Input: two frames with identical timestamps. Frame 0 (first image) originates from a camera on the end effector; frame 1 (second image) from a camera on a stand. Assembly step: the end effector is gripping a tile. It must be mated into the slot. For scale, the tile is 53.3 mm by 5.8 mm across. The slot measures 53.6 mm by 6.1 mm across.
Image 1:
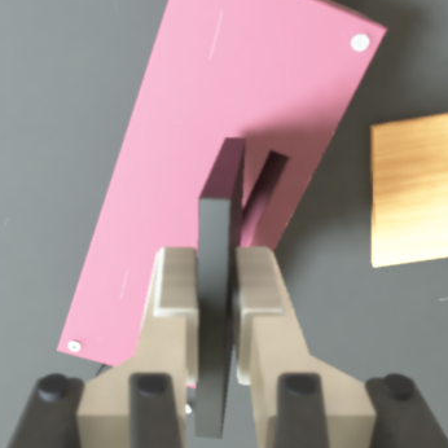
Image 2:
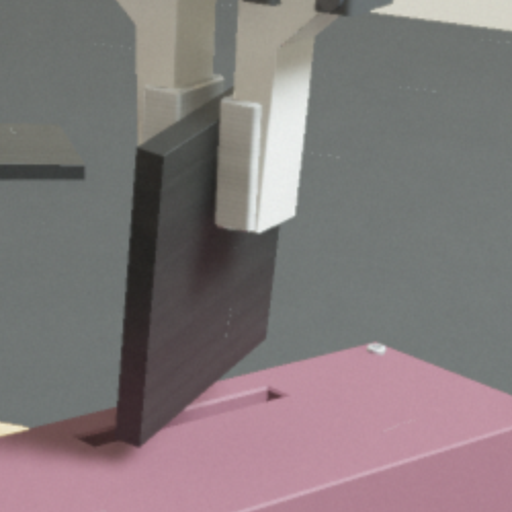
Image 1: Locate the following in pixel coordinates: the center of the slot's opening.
(244, 228)

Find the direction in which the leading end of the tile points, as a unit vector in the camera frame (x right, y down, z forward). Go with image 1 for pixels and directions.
[0.13, -0.36, 0.92]

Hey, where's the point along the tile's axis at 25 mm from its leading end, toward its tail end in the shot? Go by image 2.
(204, 280)

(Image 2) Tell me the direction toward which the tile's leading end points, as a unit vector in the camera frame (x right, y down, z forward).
[-0.13, 0.83, 0.54]

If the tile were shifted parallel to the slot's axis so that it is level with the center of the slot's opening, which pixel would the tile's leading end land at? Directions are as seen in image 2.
(191, 427)

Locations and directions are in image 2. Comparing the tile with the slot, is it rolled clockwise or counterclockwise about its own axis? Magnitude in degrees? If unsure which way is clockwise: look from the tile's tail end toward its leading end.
20° counterclockwise

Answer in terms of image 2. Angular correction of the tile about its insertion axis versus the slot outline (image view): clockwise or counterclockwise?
clockwise

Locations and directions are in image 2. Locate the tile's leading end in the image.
(193, 386)

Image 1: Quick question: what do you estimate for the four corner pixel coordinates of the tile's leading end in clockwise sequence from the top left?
(225, 136), (245, 137), (238, 306), (220, 305)

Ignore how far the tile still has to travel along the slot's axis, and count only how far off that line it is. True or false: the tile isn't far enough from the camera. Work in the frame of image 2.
True

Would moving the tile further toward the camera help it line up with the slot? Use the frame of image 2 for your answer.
No

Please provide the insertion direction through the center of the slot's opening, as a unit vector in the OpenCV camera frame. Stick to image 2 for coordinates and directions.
[-0.08, 0.93, 0.36]

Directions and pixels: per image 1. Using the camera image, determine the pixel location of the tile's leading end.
(232, 226)

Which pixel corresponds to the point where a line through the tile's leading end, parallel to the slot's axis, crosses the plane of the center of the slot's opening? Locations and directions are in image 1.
(230, 212)

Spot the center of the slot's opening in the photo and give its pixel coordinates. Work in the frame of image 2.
(185, 414)

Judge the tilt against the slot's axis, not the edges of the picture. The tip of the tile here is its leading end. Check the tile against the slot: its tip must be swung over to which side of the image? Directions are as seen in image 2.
Right

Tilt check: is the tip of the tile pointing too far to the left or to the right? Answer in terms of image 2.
left

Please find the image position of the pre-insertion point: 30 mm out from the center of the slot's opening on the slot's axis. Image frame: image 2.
(192, 279)

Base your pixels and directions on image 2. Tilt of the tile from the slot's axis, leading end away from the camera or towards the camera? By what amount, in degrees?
12° away

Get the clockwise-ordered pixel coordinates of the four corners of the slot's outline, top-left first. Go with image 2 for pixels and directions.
(75, 436), (267, 386), (286, 395), (94, 445)

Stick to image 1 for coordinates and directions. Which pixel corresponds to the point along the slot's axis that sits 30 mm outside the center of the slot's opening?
(253, 281)

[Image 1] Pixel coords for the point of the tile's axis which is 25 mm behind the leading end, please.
(225, 257)

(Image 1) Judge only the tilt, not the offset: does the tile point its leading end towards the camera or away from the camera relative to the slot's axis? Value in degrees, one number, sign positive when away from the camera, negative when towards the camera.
10

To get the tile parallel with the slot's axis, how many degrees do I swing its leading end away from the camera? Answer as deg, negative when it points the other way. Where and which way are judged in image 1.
-10

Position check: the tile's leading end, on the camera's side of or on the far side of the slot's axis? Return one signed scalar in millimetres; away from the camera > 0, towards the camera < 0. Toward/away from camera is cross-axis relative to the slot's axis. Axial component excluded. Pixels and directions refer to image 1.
-6.5
